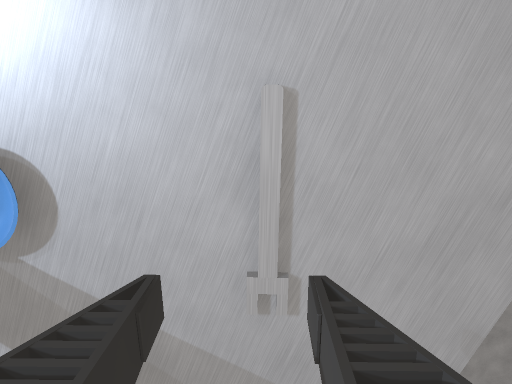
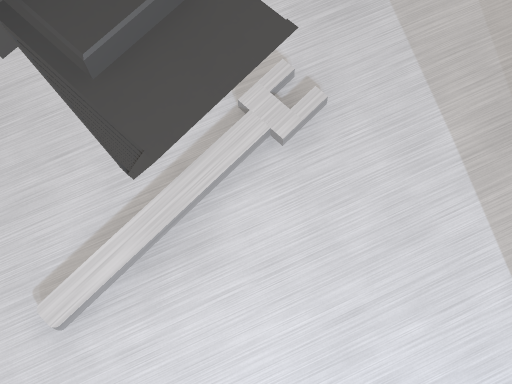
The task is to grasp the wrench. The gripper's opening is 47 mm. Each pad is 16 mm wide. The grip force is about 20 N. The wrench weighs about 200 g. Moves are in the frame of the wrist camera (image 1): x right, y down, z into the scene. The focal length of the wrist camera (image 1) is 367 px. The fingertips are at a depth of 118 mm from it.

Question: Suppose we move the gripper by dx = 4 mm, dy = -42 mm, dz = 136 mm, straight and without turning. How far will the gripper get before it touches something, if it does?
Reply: All the way
